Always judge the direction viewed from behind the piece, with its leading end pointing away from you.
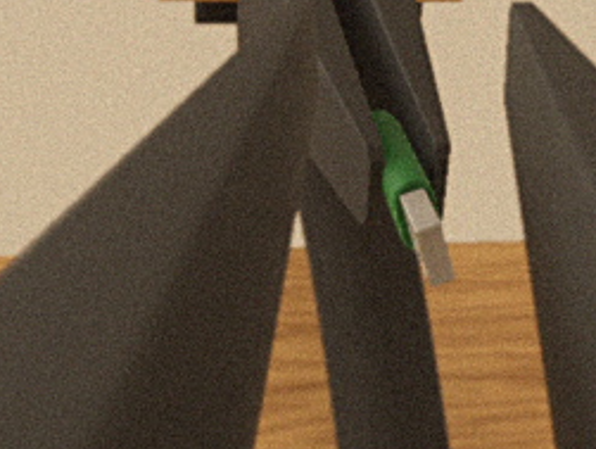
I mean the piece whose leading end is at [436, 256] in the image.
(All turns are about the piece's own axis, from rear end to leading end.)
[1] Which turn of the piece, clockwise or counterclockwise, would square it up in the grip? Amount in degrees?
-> Counterclockwise, 18.3°
